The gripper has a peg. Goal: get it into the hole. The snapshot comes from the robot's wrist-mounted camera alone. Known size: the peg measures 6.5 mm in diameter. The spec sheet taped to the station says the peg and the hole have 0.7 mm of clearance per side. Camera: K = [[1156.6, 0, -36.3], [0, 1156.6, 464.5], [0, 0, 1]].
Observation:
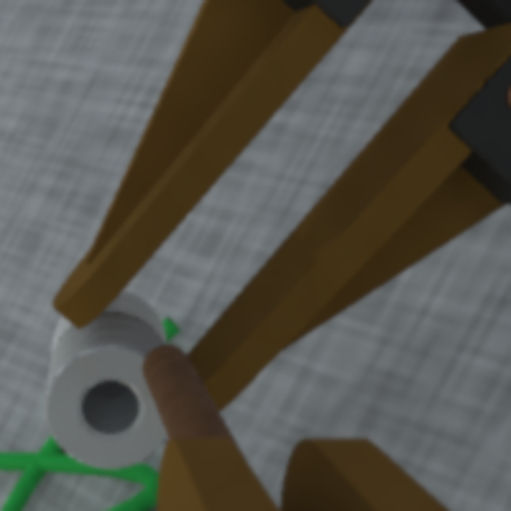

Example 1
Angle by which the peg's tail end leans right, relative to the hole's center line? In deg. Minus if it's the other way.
4.8
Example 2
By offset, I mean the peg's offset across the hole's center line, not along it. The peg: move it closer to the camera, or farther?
Farther
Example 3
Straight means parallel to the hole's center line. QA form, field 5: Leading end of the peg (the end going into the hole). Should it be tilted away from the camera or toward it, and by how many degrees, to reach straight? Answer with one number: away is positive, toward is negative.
-1.6°
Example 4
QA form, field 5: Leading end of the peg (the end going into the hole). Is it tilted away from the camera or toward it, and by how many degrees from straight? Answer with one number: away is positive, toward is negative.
1.6°
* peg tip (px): [166, 367]
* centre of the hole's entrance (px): [110, 409]
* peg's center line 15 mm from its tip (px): [182, 400]
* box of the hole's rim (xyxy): [81, 382, 139, 436]
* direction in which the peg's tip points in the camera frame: [0.03, -0.35, 0.94]
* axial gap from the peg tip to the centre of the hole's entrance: 0.4 mm
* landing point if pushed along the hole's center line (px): [166, 366]
